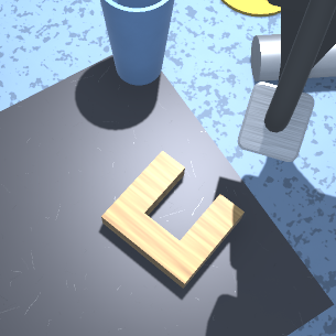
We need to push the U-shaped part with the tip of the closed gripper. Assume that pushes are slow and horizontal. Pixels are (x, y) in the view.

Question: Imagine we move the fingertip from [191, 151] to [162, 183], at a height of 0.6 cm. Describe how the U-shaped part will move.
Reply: It slides, and turns counterclockwise by about 15° (seen from above).
